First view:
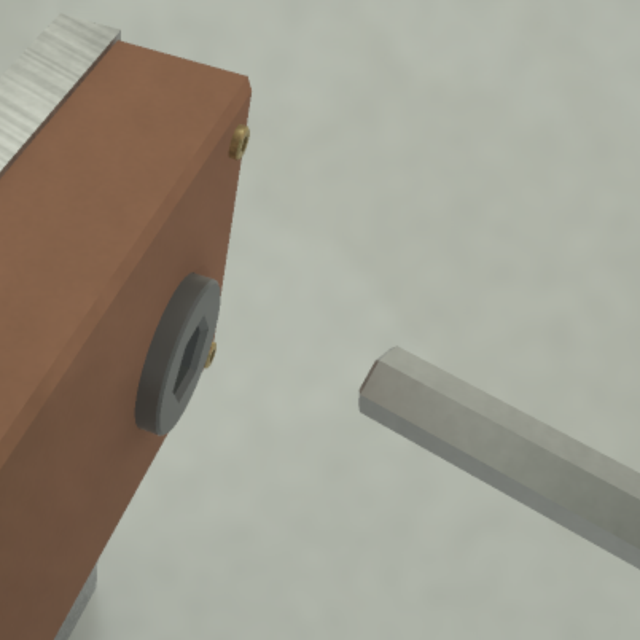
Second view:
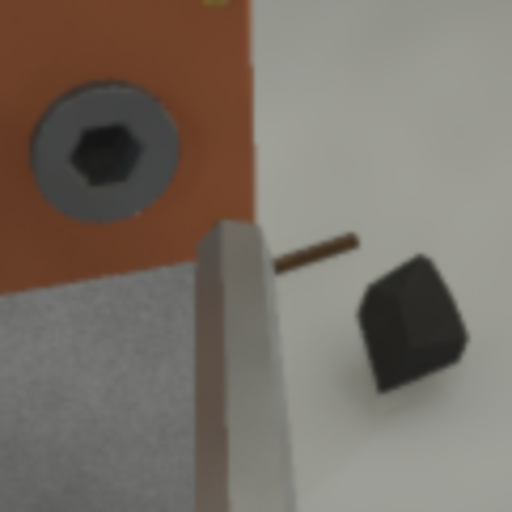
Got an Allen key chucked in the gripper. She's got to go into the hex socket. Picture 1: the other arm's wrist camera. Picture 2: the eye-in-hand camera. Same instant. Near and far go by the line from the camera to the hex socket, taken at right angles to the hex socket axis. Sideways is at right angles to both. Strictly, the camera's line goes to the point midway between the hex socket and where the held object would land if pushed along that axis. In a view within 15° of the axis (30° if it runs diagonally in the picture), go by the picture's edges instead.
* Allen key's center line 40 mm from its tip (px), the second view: x=243, y=448
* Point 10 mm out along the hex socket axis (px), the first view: x=265, y=385
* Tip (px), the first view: x=374, y=377
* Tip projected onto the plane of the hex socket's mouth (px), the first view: x=220, y=324
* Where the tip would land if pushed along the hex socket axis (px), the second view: x=190, y=172

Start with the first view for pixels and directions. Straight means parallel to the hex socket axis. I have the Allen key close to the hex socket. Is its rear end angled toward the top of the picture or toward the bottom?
Bottom

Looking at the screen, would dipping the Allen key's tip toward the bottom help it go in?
Yes
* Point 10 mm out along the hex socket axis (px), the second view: x=122, y=192
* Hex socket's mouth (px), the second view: x=107, y=158
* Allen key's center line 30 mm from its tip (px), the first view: x=591, y=494

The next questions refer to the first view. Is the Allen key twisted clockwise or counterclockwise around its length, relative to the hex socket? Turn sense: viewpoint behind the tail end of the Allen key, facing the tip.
Clockwise

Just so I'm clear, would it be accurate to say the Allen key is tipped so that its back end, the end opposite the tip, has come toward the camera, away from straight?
Yes

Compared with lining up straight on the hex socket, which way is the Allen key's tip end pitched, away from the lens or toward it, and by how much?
Away from the lens, 12°

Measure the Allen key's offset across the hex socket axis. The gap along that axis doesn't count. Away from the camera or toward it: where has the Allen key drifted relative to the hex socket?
Away from it

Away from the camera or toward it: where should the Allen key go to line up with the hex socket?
Toward it
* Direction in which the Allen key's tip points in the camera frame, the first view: [-0.77, -0.49, 0.42]
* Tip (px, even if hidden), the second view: x=234, y=248
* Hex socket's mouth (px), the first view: x=191, y=359
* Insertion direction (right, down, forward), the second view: [-0.28, -0.39, 0.88]
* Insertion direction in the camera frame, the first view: [-0.91, -0.34, 0.25]
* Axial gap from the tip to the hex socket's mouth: 21.6 mm

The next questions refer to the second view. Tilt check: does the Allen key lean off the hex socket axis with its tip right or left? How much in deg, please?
Right, 14 degrees

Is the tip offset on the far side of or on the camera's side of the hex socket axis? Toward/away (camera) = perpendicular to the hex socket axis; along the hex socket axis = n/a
Far side

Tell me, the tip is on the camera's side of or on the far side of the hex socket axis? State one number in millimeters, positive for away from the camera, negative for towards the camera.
8.1
